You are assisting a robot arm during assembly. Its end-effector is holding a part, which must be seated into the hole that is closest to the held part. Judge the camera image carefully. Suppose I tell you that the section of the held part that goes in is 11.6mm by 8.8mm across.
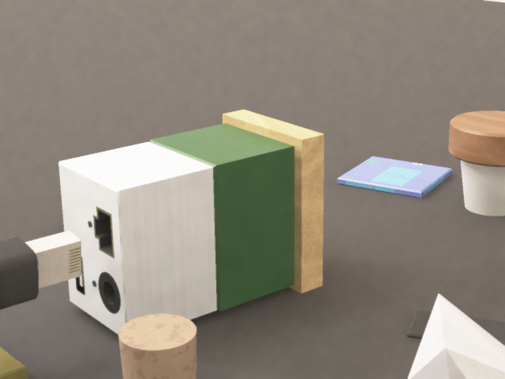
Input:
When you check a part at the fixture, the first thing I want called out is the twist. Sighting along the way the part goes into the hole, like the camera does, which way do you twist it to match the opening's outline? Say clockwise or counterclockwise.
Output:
counterclockwise
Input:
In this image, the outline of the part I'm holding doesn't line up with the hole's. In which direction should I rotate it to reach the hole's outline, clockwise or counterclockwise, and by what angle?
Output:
Counterclockwise, 8.8°.
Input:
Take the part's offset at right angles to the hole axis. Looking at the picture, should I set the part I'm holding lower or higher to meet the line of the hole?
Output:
higher
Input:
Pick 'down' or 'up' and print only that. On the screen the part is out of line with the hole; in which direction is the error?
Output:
down
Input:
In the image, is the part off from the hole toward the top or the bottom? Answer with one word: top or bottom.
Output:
bottom
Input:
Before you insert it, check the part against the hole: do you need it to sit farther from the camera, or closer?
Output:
Closer
